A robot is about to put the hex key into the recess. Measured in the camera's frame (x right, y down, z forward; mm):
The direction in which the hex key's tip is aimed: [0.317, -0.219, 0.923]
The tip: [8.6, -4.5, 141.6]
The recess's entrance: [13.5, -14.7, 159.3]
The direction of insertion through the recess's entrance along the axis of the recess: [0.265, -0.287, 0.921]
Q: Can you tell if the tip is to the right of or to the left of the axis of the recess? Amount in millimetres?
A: right, 0.5 mm
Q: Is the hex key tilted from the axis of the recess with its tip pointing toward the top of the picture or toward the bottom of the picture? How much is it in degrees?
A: down, 4°
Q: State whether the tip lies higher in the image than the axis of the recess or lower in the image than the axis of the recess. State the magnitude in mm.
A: lower, 4.4 mm
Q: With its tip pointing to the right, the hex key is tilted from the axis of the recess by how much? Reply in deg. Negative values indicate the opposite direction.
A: 3
